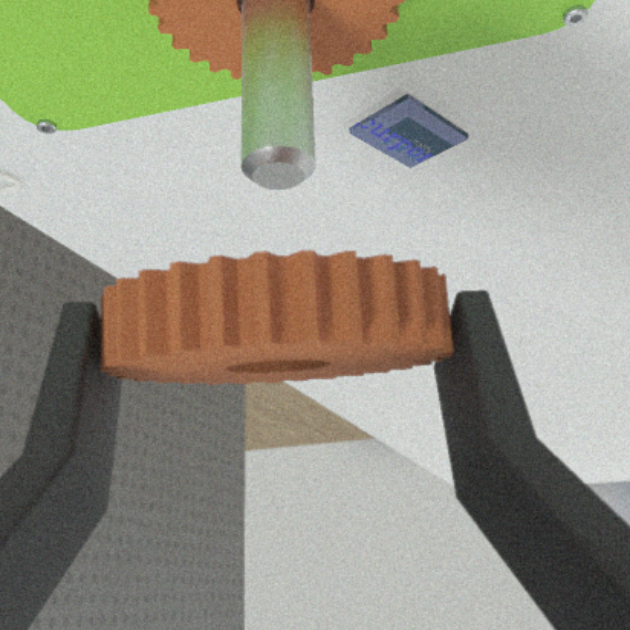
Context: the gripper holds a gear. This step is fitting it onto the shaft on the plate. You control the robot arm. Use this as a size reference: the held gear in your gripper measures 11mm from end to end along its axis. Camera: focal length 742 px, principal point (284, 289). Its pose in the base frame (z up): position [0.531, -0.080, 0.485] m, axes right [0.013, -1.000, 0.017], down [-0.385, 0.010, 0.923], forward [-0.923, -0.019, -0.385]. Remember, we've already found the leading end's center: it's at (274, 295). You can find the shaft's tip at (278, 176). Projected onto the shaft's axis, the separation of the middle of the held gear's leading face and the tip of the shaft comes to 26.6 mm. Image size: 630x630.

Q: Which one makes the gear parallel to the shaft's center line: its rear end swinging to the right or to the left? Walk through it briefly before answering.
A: Leading end at (274, 295)
10 mm back along its center line: (278, 360)
If it were straight, that would be at (275, 357)
The difference has a component of 2.3 px to the right
At about 6.71 px/mm, that's 2.3 / 6.71 = 0.3 mm
Its rear end leans asin(0.3 / 10) = 2° that way, so its leading end points to the left
=> Left
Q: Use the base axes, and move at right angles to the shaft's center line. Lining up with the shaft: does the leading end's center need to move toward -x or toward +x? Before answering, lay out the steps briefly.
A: Move to the right ≈ 0.9 mm, along [0.01, -1.00, 0.00]
Move further from the camera ≈ 9.2 mm, along [-1.00, -0.01, 0.00]
x: 0.9 × 0.01 + 9.2 × -1.0 = -9.2 mm
=> -x
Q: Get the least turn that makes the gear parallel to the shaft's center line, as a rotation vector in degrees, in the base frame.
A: [-2, 10, 0]
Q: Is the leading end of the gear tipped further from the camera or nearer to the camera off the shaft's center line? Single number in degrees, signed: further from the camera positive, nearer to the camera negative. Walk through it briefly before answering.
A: If it were straight, the gear would be seen about 68° from end-on
It's seen about 78° from end-on
Its rear end leans 78 - 68 = 10° further from the camera, so its leading end points nearer to the camera
=> -10
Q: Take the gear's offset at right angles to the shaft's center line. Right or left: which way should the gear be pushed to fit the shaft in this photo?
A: It should be pushed to the right.
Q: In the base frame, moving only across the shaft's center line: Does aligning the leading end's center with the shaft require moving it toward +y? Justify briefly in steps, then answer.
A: Move to the right ≈ 0.9 mm, along [0.01, -1.00, 0.00]
Move further from the camera ≈ 9.2 mm, along [-1.00, -0.01, 0.00]
y: 0.9 × -1.0 + 9.2 × -0.01 = -1.0 mm
=> No
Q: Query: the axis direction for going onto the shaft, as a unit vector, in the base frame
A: [0.00, 0.00, -1.00]
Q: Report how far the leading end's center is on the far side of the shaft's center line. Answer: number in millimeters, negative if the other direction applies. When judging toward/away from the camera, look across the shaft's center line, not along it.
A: -9.2
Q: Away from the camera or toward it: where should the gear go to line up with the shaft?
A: Away from it
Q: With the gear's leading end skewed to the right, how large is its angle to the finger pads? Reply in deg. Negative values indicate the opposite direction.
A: -1
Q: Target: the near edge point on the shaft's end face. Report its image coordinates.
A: (278, 162)
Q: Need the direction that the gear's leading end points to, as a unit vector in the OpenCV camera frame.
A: [-0.05, -0.98, 0.21]
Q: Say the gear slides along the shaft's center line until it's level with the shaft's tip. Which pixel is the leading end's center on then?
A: (273, 147)
